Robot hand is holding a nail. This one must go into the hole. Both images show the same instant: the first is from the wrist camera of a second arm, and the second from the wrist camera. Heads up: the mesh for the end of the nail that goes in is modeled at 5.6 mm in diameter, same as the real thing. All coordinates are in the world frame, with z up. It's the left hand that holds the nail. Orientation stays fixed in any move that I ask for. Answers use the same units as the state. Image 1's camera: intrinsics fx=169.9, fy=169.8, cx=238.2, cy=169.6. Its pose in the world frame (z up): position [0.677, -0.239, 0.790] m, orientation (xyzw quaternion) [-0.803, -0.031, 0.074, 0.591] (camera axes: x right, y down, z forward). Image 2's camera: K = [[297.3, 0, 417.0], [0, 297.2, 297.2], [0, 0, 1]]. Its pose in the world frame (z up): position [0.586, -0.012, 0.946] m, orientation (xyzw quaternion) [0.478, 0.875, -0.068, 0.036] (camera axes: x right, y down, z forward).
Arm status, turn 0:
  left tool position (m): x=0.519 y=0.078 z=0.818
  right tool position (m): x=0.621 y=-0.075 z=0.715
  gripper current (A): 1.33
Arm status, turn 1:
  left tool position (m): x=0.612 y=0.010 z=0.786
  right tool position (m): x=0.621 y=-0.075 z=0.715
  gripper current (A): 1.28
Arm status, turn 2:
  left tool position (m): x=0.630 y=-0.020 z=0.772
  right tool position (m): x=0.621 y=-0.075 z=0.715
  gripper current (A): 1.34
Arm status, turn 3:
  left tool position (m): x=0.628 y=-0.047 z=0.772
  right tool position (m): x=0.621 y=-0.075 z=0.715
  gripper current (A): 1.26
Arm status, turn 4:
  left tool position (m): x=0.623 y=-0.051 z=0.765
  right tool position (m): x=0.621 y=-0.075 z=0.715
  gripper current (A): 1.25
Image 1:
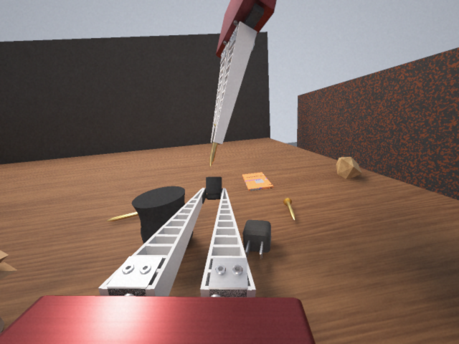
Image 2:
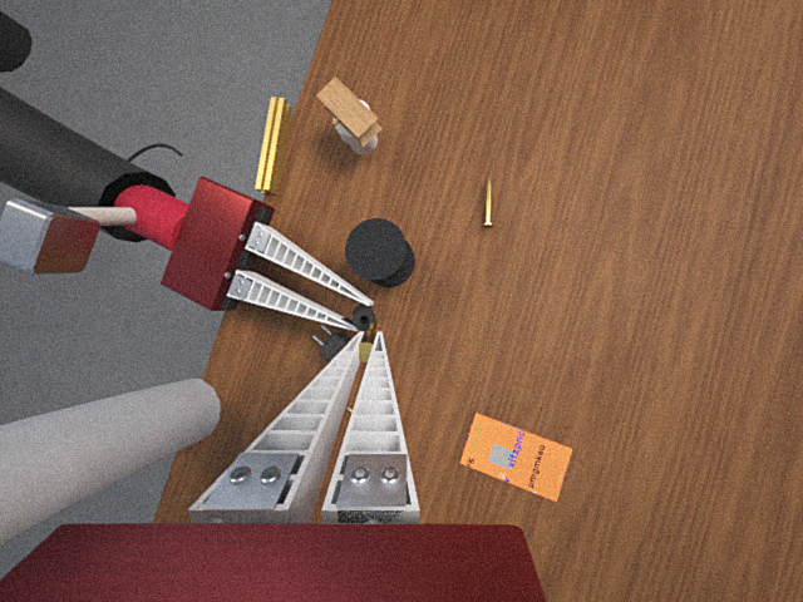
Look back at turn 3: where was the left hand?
x=0.628 y=-0.047 z=0.772

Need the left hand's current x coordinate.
0.623 m

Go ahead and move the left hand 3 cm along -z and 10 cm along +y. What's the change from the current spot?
x=0.000 y=0.100 z=-0.030
